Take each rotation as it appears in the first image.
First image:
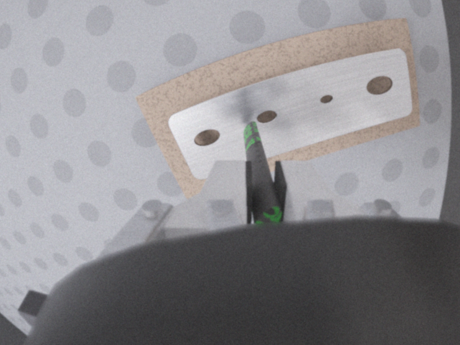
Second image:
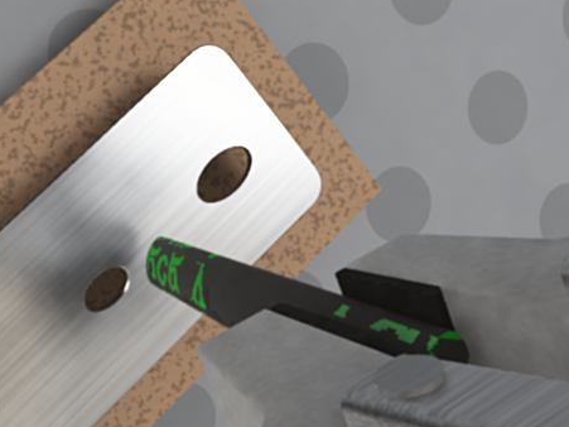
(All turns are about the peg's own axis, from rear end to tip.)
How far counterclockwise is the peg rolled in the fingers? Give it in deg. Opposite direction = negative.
-31

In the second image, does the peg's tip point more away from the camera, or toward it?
away

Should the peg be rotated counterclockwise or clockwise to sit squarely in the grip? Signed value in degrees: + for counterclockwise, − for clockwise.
31
